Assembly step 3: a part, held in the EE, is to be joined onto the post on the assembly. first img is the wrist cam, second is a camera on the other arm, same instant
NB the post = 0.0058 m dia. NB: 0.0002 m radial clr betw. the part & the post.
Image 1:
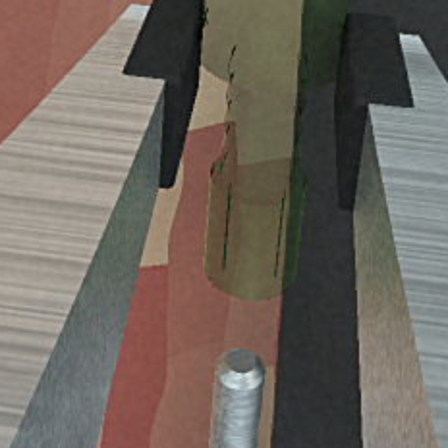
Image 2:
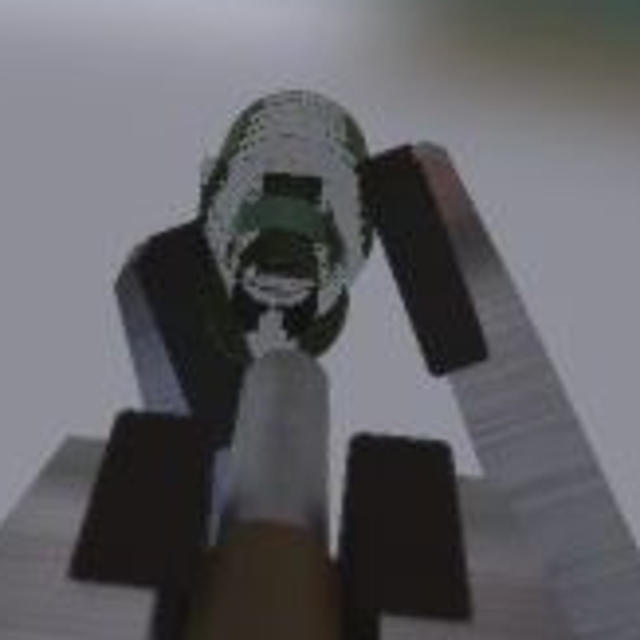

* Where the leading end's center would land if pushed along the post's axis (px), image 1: (243, 336)
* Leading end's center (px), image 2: (274, 301)
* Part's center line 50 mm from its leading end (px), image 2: (292, 179)
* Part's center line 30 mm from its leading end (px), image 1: (271, 34)
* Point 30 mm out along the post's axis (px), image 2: (296, 281)
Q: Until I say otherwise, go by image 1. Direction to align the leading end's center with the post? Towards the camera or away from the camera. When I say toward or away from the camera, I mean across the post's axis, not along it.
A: Towards
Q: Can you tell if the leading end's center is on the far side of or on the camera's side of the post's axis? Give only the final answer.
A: Far side
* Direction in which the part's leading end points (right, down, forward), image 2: [-0.10, 0.20, -0.98]
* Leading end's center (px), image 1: (249, 267)
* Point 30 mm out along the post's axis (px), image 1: (262, 136)
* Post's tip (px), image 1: (241, 360)
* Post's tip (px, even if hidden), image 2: (287, 386)
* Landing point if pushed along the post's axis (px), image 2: (269, 338)
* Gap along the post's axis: 10 mm
